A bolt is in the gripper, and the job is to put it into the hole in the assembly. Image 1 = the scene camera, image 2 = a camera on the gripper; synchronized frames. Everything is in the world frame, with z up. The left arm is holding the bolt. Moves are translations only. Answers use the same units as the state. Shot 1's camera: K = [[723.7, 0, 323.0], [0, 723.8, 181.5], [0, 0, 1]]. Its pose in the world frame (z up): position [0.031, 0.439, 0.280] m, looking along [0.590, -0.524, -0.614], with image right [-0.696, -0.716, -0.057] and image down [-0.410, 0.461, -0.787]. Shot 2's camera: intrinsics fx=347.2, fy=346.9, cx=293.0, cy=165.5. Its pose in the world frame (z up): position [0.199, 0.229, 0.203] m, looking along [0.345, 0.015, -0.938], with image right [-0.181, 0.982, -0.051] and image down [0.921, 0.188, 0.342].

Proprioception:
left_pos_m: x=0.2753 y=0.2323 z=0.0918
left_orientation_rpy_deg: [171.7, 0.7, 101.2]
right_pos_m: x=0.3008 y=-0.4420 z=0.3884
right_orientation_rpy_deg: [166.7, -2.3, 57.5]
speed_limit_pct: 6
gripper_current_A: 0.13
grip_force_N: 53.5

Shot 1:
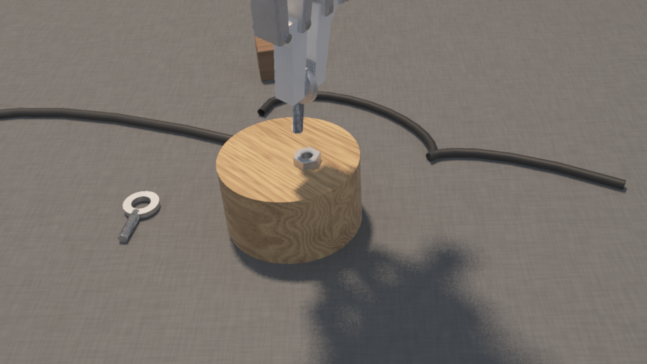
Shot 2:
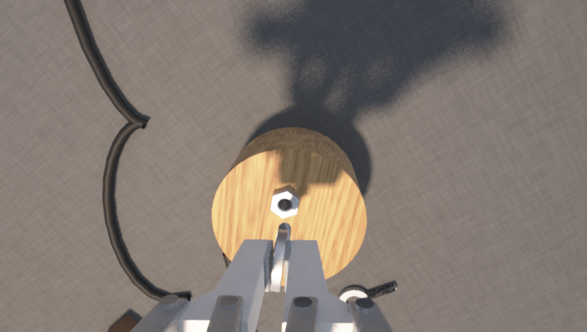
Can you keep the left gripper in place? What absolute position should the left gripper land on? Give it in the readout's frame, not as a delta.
x=0.2753 y=0.2323 z=0.0918
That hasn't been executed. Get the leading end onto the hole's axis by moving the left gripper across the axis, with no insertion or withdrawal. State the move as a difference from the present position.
x=-0.0039 y=-0.0018 z=0.0000
